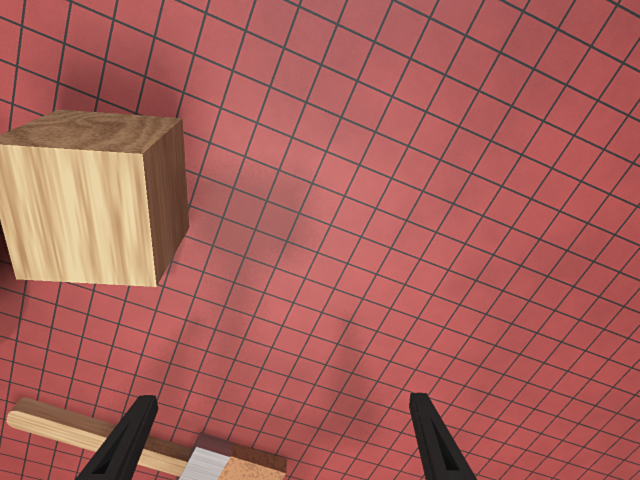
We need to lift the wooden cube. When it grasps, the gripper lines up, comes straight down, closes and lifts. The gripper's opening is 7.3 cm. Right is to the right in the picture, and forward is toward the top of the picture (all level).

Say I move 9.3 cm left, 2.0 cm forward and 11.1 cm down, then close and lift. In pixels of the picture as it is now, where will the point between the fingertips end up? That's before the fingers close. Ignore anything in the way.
(102, 195)

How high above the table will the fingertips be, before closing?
3.4 cm

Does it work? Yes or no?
Yes
